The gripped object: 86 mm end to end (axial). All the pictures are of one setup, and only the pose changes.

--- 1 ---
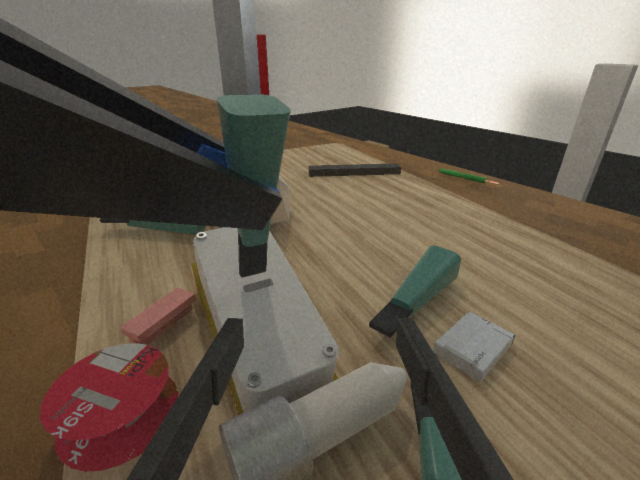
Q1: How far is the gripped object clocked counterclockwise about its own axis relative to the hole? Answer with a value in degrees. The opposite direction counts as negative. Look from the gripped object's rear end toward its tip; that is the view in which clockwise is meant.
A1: 1

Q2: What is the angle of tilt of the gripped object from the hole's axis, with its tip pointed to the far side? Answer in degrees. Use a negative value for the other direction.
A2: -2

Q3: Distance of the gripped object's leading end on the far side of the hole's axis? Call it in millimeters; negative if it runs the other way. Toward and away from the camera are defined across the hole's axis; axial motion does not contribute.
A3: 3.6

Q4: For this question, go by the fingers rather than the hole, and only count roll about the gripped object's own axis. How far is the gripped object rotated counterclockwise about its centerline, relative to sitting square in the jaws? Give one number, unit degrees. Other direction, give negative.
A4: 0

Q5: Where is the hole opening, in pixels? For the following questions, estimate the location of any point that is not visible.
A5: [258, 285]

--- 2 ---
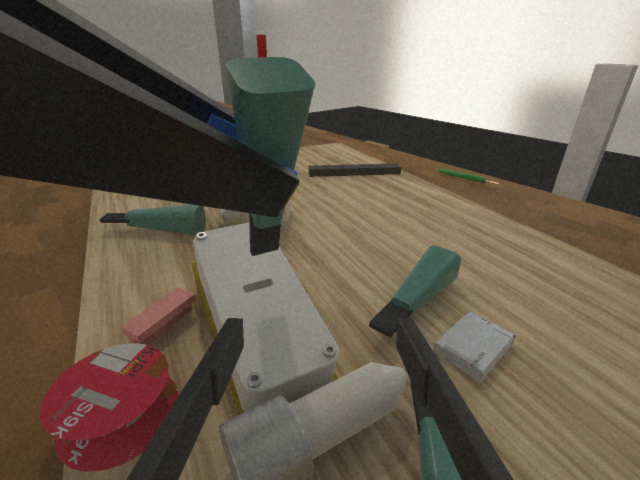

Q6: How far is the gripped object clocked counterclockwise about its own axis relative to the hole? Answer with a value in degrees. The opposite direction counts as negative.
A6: 0

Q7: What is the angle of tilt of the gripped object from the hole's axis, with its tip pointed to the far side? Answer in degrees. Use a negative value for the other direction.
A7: 9

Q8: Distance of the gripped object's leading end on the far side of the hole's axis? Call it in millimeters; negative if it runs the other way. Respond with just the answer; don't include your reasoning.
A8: 1.5

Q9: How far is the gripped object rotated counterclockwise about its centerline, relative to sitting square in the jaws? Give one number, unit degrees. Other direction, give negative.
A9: 5

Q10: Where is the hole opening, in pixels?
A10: [258, 285]

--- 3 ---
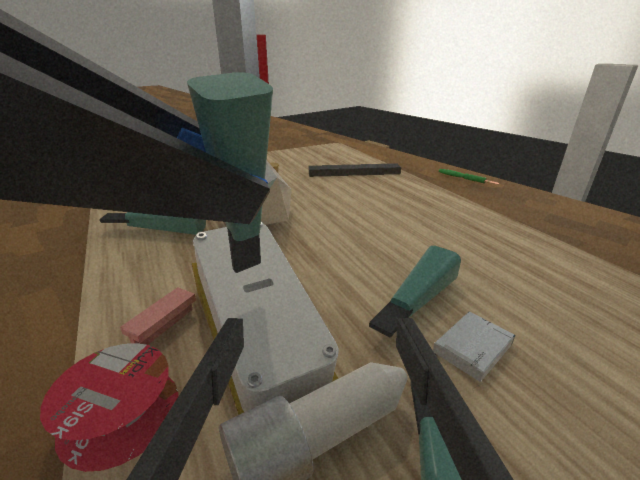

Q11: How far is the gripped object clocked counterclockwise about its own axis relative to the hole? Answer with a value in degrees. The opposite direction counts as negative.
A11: 8

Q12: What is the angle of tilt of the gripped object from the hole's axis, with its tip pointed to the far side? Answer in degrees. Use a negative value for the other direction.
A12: 1

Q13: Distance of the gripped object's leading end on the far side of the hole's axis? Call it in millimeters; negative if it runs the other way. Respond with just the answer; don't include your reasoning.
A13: -1.4

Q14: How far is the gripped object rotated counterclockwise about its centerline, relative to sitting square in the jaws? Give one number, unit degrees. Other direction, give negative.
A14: 9

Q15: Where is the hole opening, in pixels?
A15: [258, 285]

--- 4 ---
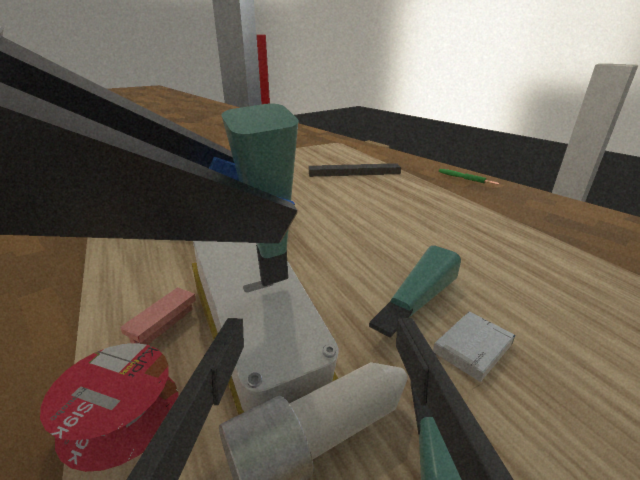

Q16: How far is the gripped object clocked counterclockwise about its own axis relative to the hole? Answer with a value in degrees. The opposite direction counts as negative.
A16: -1

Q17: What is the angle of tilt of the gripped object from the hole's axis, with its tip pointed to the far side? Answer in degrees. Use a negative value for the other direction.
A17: 1

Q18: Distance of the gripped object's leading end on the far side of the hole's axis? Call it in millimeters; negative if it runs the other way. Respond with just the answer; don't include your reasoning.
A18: -1.5

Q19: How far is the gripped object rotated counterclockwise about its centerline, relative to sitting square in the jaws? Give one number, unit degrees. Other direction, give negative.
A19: 0

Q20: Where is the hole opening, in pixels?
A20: [258, 285]

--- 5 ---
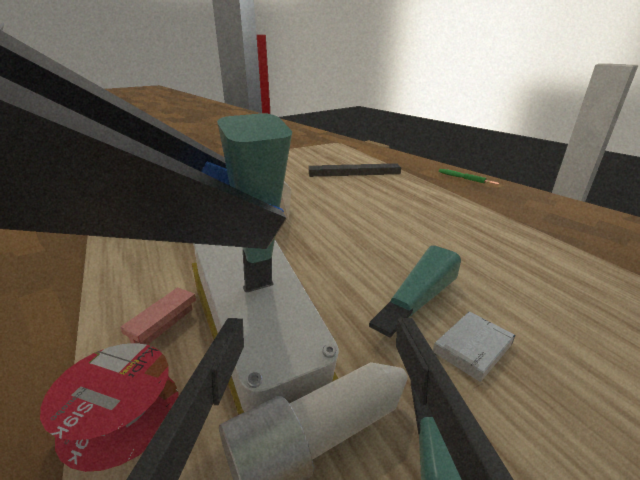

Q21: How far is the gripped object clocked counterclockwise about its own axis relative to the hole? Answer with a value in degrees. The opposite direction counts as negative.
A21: 0

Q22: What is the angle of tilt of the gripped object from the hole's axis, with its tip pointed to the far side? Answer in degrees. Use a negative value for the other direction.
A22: 0

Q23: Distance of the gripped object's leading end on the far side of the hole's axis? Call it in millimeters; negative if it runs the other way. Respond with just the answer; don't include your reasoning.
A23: 0.0

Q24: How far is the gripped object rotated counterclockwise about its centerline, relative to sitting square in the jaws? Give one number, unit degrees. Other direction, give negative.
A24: 0

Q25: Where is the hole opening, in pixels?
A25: [258, 285]

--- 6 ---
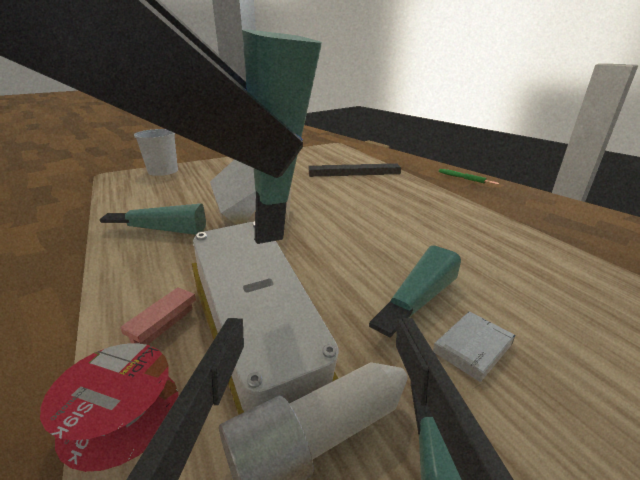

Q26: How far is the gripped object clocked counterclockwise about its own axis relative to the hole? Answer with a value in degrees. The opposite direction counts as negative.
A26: 2

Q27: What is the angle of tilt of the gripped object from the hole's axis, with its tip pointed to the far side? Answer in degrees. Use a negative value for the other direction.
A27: -7

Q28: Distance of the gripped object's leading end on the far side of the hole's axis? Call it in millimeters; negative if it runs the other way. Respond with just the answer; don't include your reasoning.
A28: 2.0

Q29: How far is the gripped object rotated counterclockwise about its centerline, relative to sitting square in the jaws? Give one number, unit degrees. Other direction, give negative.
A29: 14

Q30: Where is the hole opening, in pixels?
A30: [258, 285]

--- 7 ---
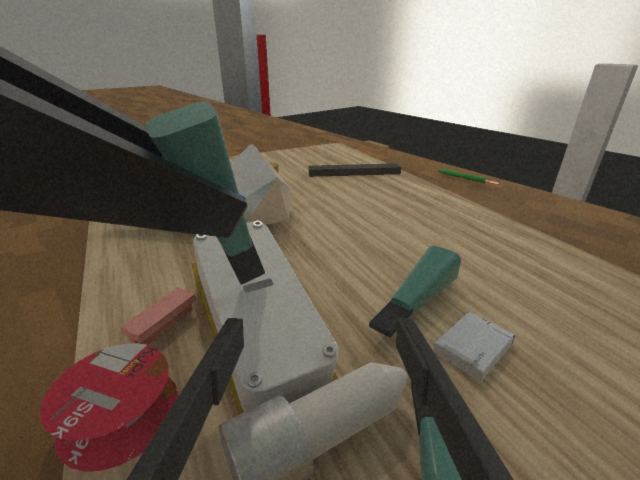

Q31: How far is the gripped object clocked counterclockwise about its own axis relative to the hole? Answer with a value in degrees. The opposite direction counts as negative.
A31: 0

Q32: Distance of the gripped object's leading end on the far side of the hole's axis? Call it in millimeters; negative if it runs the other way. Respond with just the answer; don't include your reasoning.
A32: 1.4

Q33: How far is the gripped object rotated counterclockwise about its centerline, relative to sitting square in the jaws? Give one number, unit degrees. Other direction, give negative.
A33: -1

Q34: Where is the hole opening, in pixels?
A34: [258, 285]

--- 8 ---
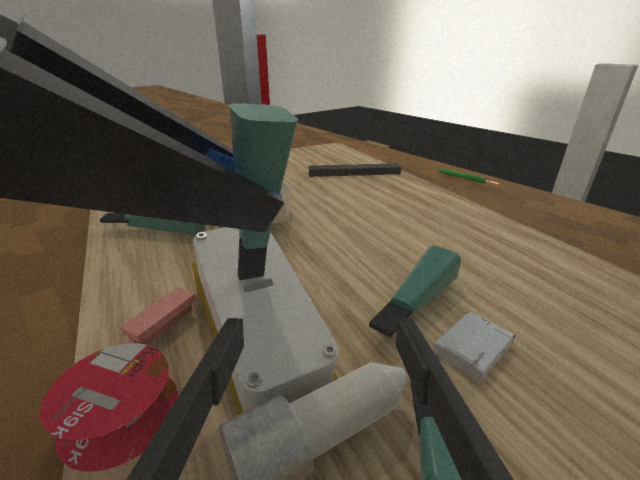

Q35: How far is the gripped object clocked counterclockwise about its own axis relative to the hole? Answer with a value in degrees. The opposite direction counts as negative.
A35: -1

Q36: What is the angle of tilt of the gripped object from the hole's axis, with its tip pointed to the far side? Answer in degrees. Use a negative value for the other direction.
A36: -6

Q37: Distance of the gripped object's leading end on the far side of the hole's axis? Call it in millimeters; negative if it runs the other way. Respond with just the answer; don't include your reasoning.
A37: 5.8

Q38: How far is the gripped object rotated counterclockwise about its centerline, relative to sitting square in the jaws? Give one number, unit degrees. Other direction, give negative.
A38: 0

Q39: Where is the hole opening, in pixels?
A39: [258, 285]
